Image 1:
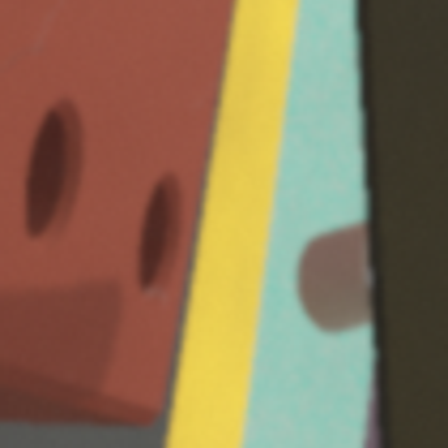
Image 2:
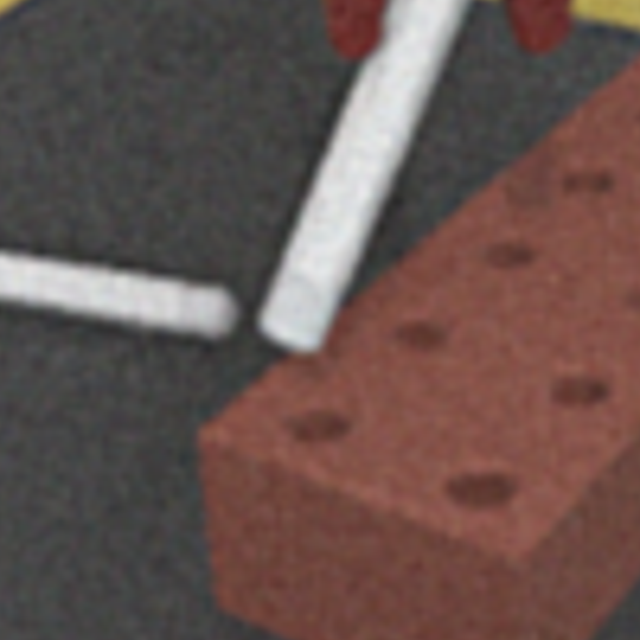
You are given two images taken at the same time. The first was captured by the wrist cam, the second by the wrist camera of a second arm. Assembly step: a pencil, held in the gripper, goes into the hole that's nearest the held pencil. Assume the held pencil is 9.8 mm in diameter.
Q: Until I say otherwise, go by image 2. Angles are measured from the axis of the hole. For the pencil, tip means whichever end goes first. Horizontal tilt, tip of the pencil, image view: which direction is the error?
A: Left
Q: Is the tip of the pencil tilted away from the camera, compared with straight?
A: No
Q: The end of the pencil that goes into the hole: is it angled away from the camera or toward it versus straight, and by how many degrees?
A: Toward the camera, 22°
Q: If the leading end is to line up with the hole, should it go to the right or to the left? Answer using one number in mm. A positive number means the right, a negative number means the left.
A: 5
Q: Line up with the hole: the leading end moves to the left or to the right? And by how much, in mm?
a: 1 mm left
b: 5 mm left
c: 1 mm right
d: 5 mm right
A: d
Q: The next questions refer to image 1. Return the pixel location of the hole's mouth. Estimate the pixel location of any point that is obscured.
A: (160, 236)
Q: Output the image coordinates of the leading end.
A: (324, 284)
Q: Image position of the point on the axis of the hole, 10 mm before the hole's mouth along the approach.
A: (260, 240)
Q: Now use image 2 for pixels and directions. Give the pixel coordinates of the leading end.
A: (286, 339)
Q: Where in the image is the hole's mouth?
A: (319, 421)
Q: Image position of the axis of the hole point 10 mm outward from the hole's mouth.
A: (316, 371)
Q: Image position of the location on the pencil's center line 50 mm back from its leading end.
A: (417, 29)
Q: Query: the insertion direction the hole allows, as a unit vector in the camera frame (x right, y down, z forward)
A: [0.03, 0.69, 0.73]
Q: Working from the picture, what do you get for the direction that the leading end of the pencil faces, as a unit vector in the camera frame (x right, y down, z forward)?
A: [-0.40, 0.84, 0.38]
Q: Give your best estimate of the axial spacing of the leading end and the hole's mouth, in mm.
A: 16 mm
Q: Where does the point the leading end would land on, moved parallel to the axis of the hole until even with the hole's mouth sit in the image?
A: (291, 423)
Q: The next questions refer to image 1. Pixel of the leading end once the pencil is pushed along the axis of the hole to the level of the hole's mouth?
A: (162, 279)
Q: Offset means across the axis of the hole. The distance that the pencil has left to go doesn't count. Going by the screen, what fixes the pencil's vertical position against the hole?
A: Bring it higher
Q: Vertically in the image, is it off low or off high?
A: Low
